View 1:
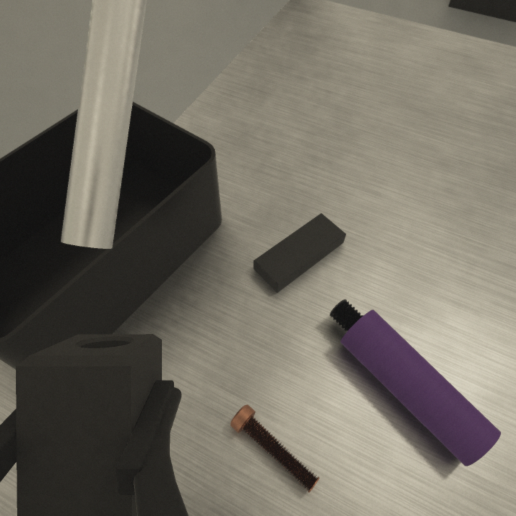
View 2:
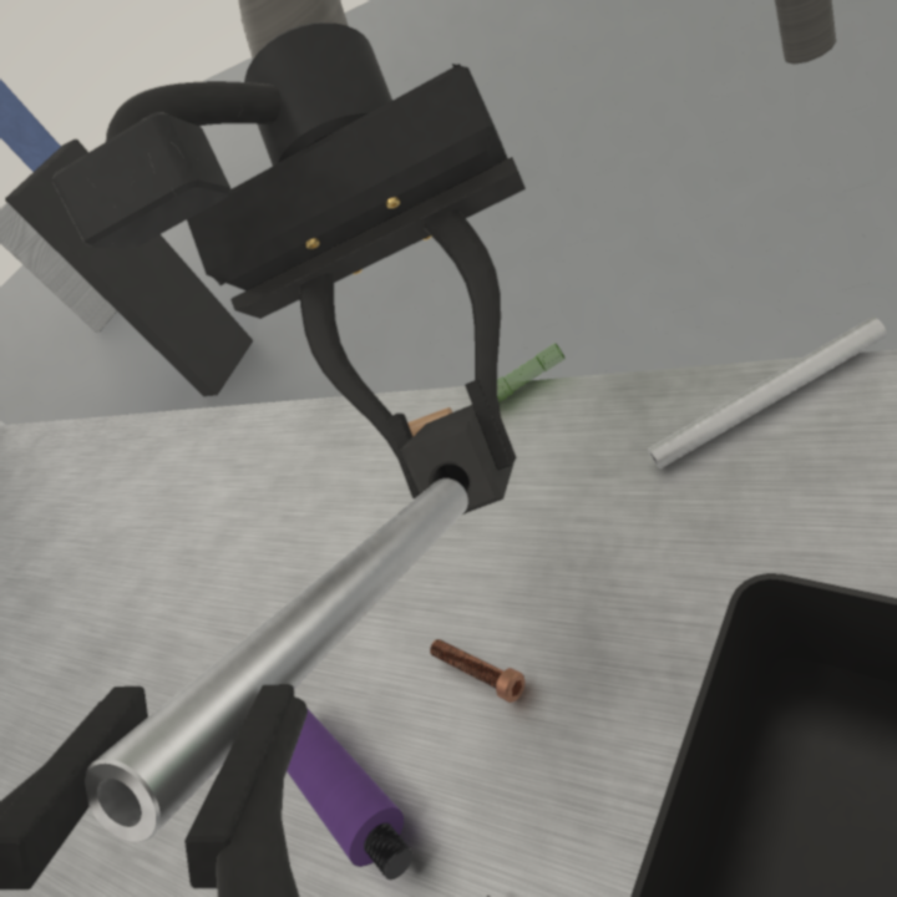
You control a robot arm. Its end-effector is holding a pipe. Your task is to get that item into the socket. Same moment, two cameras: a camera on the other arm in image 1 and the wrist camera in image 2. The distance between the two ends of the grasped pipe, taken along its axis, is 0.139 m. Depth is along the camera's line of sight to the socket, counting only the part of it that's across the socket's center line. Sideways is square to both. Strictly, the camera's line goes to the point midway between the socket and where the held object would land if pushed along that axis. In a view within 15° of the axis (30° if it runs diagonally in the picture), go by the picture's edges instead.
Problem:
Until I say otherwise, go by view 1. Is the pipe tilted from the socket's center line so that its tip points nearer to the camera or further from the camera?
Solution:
Further
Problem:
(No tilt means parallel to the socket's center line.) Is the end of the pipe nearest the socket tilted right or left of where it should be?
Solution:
left
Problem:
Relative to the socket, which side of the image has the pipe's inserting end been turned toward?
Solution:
Left
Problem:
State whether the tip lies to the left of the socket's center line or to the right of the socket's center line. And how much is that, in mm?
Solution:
Left, 4.7 mm
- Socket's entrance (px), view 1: (105, 341)
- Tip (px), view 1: (87, 244)
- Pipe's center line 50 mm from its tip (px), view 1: (111, 65)
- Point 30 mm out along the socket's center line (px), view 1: (104, 236)
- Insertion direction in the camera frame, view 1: [0.00, 1.00, 0.01]
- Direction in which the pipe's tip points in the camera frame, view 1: [-0.16, 0.99, 0.06]
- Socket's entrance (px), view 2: (450, 482)
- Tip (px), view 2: (447, 499)
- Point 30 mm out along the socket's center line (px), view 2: (435, 509)
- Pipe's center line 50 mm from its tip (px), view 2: (383, 558)
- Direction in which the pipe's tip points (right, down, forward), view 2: [0.33, -0.24, 0.91]
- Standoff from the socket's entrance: 27.8 mm
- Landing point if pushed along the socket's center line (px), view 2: (460, 475)
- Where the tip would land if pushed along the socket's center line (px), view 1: (87, 342)
